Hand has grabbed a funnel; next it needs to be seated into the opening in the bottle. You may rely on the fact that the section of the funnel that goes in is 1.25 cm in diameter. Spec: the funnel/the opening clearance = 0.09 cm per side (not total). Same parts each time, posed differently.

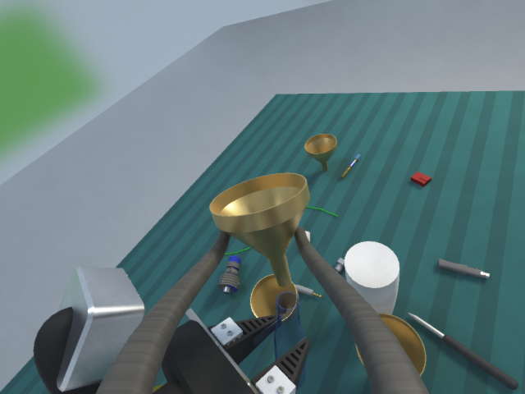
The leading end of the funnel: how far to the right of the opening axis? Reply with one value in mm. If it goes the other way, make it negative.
-1.8
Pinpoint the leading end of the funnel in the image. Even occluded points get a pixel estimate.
(284, 281)
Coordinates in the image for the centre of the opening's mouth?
(287, 300)
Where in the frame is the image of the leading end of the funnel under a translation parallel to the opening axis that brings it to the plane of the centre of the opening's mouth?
(285, 294)

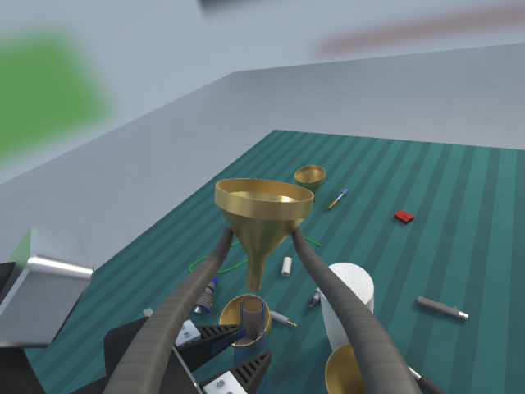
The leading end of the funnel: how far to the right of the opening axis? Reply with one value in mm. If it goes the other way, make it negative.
0.0
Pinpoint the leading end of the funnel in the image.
(253, 287)
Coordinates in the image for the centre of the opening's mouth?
(252, 304)
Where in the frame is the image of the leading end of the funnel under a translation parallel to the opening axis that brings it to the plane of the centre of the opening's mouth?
(253, 297)
